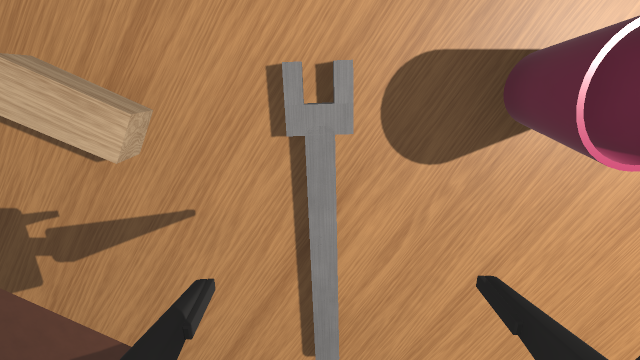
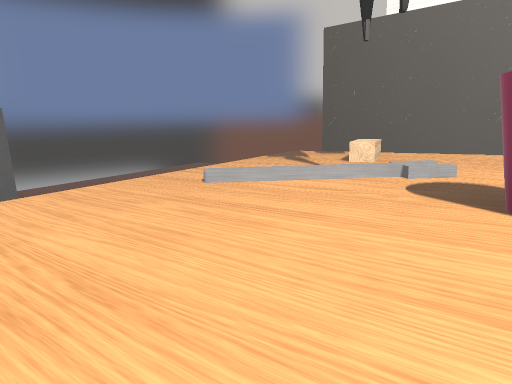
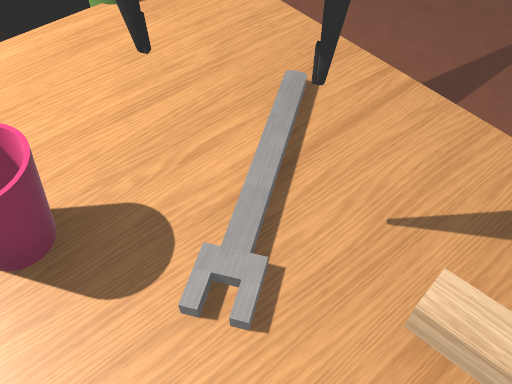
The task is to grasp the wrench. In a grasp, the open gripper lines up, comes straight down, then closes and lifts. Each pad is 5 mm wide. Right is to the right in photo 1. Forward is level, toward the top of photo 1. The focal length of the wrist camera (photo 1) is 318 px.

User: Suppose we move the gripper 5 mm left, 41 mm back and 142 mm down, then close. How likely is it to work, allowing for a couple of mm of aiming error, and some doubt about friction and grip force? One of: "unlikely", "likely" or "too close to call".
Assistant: likely

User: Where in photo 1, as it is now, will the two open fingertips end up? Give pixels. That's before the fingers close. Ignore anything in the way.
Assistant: [267, 218] and [377, 217]
